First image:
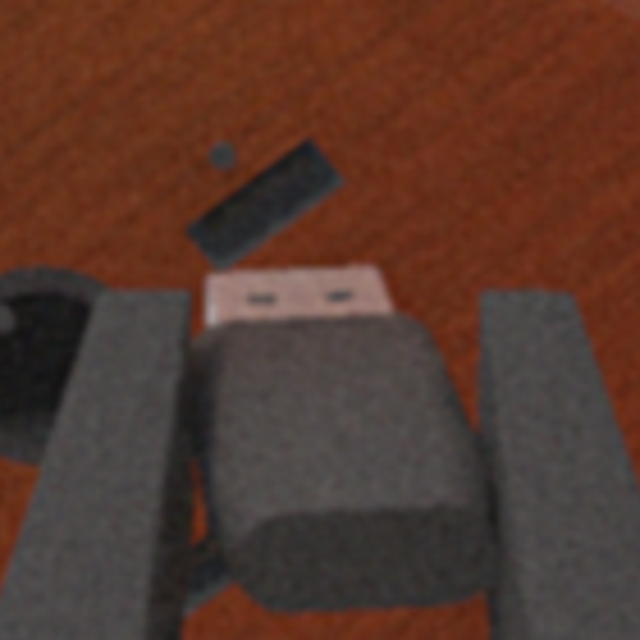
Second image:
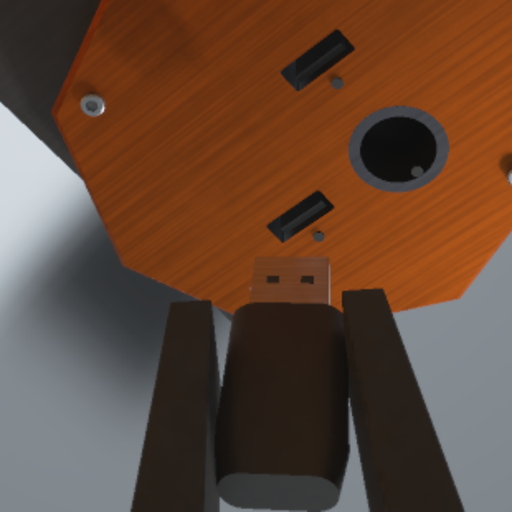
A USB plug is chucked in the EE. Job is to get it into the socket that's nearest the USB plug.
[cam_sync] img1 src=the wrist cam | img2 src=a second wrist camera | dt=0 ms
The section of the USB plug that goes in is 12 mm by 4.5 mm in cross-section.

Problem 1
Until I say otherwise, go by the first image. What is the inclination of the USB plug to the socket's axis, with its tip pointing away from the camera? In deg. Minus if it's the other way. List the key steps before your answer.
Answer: Tip at (292, 299)
30 mm back along its center line: (343, 478)
If it were straight, that would be at (323, 490)
The difference has a component of 9.4 px nearer to the camera
At about 15.55 px/mm, that's 9.4 / 15.55 = 0.6 mm
Its tail end leans asin(0.6 / 30) = 1° that way, so its tip points further from the camera
Answer: 1
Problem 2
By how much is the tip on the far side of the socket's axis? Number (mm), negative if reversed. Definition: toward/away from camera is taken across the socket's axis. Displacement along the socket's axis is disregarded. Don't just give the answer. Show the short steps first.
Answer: The first image: tip at (292, 299), socket at (264, 205)
The second image: tip at (292, 267), socket at (300, 216)
Let g be the gap along the axis, d the offset away from the first image's camera, and s the offset to the right in the first image
s ≈ 1.0 mm
In the first image it looks 6.8 mm out along the axis: 0.34 g + 0.94 d - 0.01 s = 6.8
In the second image it looks 7.9 mm out along the axis: 0.57 g - 0.81 d + 0.15 s = 7.9
Solving: g = 15.8 mm, d = 1.5 mm
Answer: 1.5
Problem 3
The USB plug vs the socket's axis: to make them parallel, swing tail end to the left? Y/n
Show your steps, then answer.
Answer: Tip at (292, 299)
30 mm back along its center line: (343, 478)
If it were straight, that would be at (323, 490)
The difference has a component of 22.1 px to the right
At about 17.05 px/mm, that's 22.1 / 17.05 = 1.3 mm
Its tail end leans asin(1.3 / 30) = 2° that way, so its tip points to the left
Answer: Yes
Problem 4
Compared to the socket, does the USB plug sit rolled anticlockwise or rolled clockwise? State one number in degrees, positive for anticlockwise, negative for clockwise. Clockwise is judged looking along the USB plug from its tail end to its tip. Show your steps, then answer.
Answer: Across its tip, its midline runs from (208, 302) to (377, 296)
Matched to the socket, that would run from (225, 349) to (360, 249)
So it's rolled about 37° clockwise
Answer: -37
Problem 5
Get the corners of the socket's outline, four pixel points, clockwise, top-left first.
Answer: (181, 229), (309, 135), (347, 182), (219, 275)
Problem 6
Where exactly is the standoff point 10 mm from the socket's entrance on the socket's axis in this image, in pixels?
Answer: (271, 251)
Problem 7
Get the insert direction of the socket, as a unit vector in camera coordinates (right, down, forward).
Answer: [-0.03, -0.26, 0.96]
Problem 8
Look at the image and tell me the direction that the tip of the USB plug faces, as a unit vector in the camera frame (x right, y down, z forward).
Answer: [-0.07, -0.24, 0.97]
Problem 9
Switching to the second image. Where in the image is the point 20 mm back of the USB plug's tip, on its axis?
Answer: (286, 360)
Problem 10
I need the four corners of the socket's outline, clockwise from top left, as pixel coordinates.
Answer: (265, 225), (318, 189), (335, 207), (282, 243)
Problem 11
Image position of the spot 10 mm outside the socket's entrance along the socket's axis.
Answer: (300, 251)
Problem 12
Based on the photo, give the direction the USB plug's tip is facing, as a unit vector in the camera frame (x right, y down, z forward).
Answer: [0.12, -0.41, 0.90]
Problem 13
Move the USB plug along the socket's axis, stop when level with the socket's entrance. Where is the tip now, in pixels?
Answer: (292, 210)
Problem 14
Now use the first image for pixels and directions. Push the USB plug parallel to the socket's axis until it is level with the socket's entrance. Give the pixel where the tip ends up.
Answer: (280, 222)
